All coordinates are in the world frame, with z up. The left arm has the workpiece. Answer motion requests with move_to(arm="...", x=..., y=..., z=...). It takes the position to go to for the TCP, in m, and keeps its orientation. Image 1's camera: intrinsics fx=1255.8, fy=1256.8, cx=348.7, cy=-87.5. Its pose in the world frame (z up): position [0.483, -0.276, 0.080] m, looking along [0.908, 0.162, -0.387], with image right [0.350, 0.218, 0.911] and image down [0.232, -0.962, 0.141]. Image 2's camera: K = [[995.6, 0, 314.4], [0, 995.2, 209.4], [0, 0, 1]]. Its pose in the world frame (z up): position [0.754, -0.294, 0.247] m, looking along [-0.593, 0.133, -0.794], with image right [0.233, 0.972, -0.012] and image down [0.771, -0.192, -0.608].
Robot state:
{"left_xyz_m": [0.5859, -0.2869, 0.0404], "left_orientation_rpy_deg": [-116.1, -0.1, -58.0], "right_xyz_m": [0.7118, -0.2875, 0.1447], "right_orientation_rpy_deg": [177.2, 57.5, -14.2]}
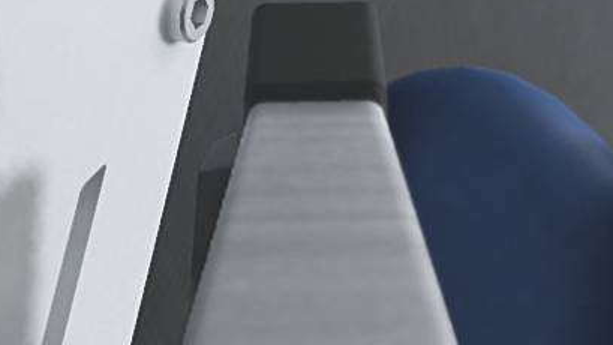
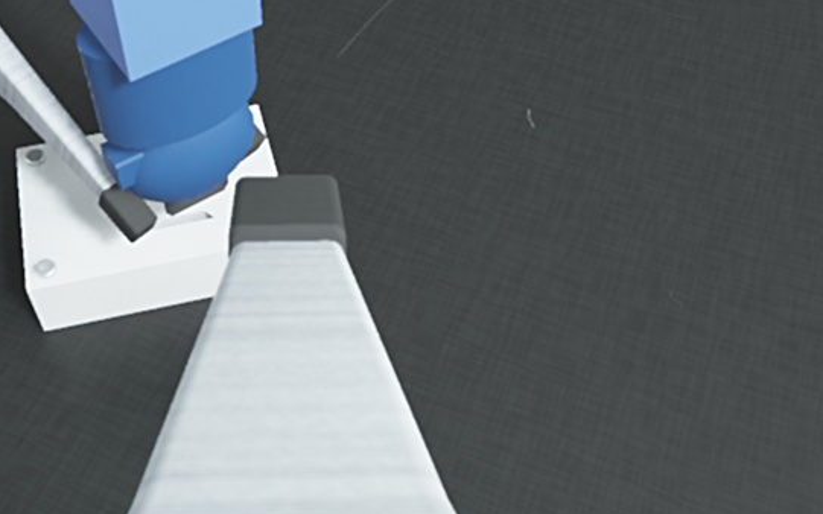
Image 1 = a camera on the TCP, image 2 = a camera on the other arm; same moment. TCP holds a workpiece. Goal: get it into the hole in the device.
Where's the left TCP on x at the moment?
0.5859 m
